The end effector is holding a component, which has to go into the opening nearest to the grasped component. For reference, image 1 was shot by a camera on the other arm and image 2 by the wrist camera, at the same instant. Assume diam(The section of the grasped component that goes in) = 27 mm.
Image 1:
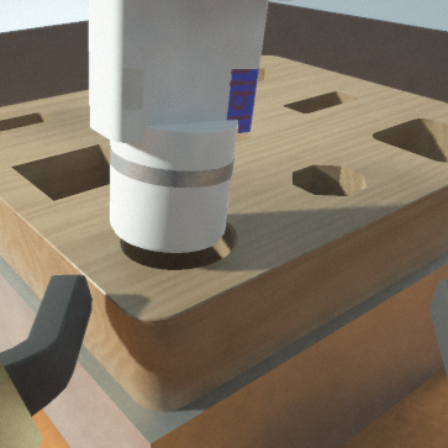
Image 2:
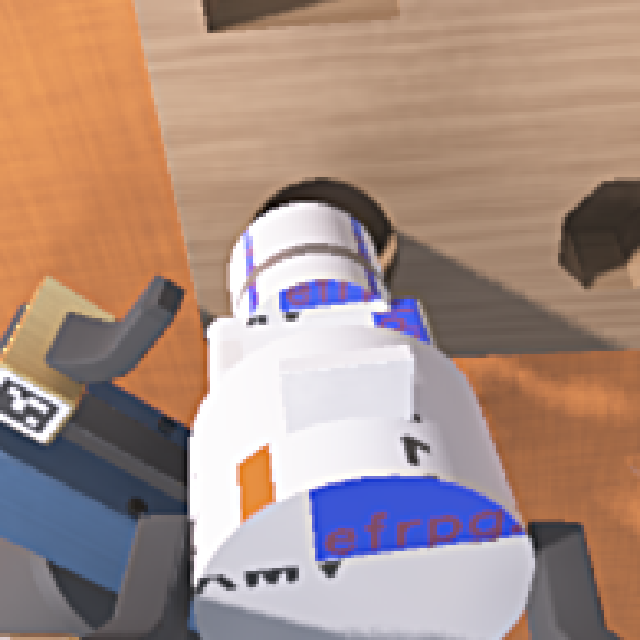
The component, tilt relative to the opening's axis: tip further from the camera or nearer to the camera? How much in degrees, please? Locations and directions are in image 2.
further, 1°
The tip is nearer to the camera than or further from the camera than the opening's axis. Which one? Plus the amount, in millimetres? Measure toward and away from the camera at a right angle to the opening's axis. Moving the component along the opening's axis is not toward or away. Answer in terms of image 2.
further, 1 mm
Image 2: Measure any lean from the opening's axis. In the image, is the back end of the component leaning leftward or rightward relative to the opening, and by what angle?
Rightward, 8°
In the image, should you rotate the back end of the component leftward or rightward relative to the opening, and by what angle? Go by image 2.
Leftward, 8°
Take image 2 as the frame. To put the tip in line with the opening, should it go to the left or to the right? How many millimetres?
right, 3 mm
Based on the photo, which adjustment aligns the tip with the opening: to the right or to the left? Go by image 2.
right
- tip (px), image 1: (168, 227)
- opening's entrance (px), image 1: (179, 237)
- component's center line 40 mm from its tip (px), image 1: (180, 46)
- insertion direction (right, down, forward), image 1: [-0.01, 0.81, 0.59]
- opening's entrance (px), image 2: (323, 254)
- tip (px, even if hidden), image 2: (304, 271)
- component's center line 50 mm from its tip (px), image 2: (336, 445)
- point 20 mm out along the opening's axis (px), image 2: (319, 312)
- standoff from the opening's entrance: 4 mm
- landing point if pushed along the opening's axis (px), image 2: (305, 259)
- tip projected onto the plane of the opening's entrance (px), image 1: (169, 243)
